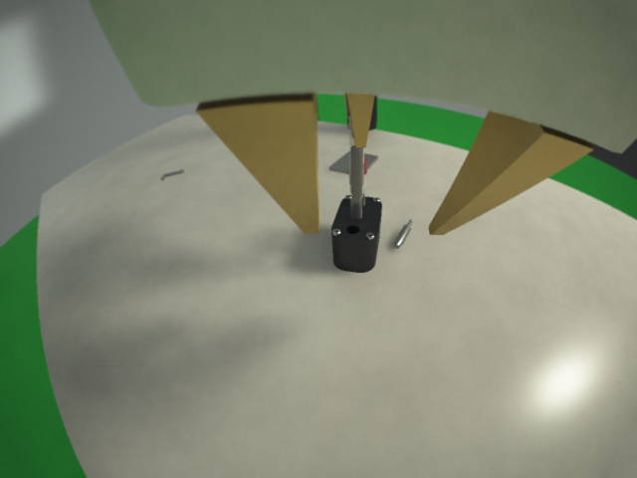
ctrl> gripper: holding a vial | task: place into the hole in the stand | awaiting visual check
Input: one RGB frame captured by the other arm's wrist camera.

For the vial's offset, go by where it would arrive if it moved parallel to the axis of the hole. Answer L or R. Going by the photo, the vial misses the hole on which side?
R
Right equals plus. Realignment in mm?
-2.7 mm
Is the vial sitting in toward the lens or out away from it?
in
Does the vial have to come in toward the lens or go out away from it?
out
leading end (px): (356, 203)
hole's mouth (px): (352, 229)
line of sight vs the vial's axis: 57 degrees
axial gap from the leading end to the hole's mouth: 25.1 mm
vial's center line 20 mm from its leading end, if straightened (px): (356, 177)
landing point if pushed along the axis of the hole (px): (356, 231)
